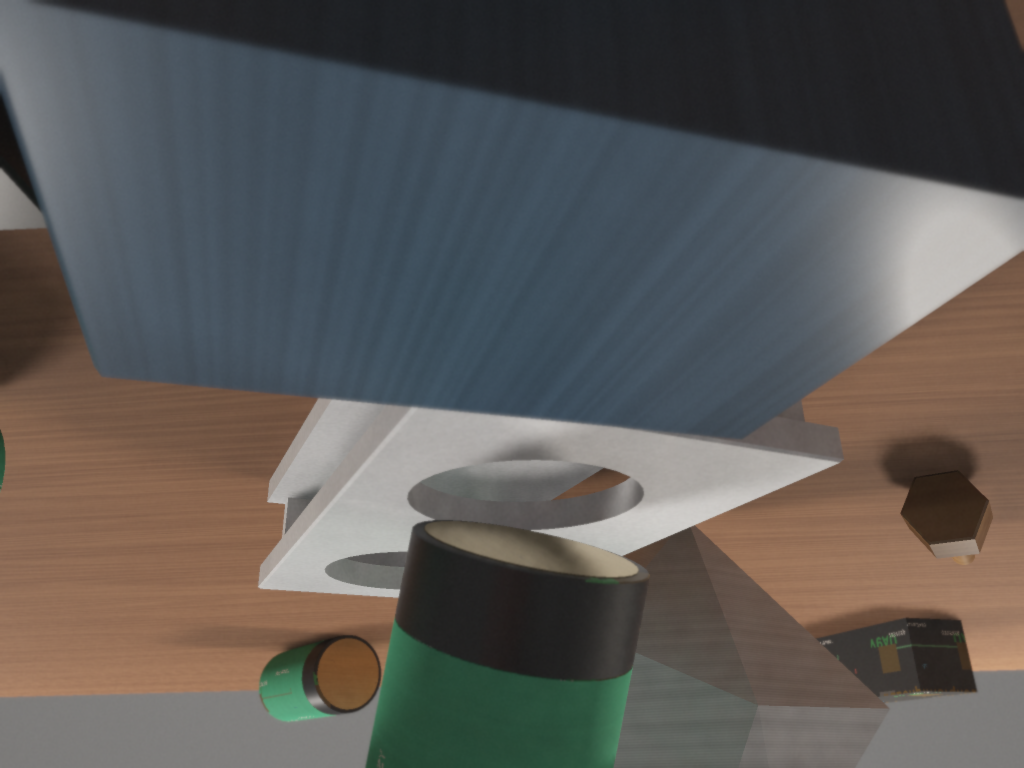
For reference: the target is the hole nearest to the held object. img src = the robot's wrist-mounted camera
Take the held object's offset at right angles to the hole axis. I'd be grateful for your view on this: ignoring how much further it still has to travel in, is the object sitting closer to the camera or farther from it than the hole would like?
closer
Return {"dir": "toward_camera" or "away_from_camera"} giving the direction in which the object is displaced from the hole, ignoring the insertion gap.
{"dir": "toward_camera"}
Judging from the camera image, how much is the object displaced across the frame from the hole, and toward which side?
1 mm toward the right
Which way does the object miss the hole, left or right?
right
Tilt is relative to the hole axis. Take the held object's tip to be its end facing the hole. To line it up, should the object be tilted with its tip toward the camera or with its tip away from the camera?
Tilt it 23° with its tip away from the camera.
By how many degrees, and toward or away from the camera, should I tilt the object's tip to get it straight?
23 degrees, away from the camera.
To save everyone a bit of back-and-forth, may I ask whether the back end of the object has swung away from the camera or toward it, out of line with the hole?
Away
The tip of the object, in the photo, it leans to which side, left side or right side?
right
